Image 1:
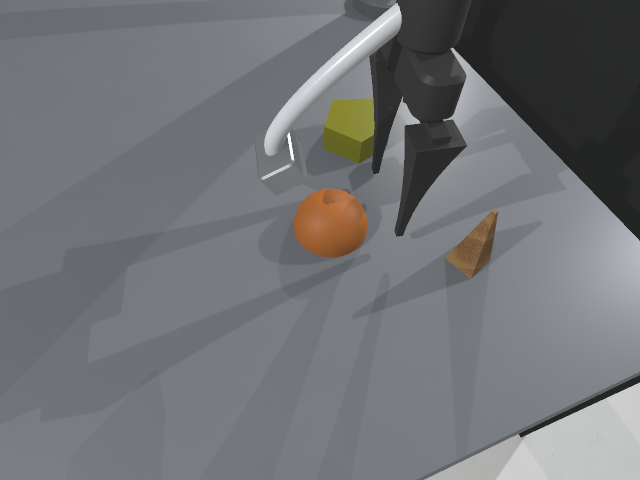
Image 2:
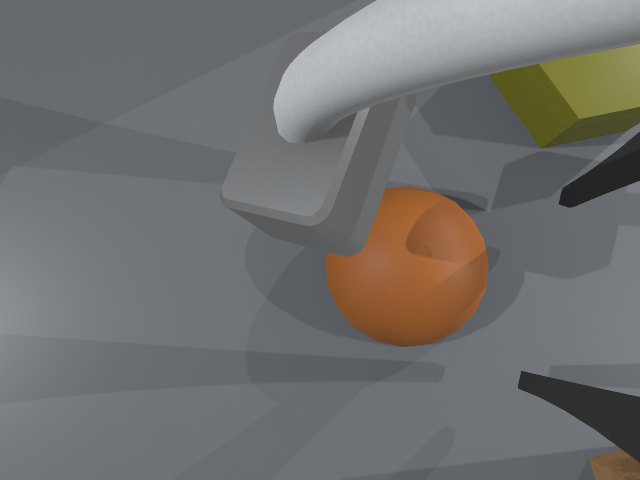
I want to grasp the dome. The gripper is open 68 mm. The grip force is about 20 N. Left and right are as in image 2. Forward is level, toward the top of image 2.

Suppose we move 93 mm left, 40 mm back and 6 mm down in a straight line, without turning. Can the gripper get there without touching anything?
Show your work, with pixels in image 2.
Path of the gripper's tip: (546, 286) to (307, 393)
Height above the table: 17 mm to 11 mm
After 34 mm, a finger hits the dome at (482, 238).
Answer: No.
